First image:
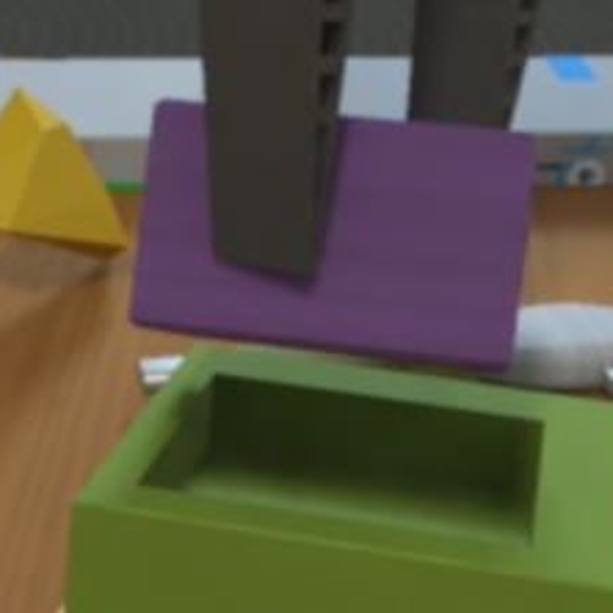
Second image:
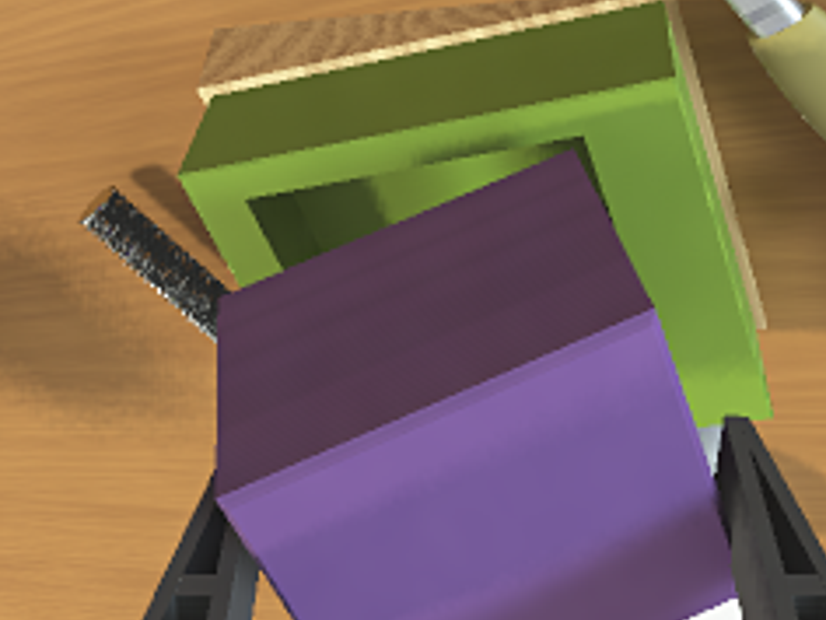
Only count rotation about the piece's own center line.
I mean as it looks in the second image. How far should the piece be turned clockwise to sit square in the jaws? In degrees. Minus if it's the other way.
19
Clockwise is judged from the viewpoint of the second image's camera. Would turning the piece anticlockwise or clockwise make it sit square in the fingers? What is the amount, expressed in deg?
Clockwise, 19°
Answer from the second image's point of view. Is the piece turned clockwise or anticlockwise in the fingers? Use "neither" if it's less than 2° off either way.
Anticlockwise
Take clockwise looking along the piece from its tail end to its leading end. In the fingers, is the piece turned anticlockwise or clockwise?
Anticlockwise
